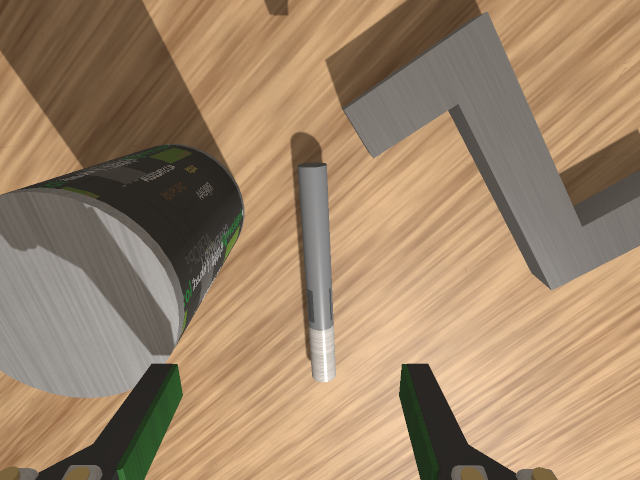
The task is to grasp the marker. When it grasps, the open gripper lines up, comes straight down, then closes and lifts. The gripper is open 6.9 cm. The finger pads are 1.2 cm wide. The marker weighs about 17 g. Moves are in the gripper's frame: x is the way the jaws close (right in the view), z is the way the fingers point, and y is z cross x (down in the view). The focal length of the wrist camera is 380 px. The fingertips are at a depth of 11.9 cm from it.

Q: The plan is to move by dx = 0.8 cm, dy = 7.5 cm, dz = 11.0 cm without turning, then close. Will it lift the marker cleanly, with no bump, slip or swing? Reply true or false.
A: true

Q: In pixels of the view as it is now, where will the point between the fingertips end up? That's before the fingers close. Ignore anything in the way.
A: (318, 352)

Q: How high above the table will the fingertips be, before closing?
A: 0.8 cm

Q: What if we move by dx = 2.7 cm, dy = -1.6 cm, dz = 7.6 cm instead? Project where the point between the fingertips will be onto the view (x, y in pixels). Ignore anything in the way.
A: (357, 243)

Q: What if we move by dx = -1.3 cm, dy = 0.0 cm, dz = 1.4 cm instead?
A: (256, 351)

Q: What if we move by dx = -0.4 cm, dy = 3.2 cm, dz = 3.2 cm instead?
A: (288, 387)

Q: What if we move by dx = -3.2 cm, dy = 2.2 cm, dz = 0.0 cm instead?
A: (197, 433)

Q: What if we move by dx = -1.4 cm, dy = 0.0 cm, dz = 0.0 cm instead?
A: (245, 379)

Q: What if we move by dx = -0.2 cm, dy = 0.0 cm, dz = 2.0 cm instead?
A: (288, 340)

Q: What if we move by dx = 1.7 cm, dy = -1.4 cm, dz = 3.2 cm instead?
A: (339, 291)

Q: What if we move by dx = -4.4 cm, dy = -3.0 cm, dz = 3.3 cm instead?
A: (176, 250)
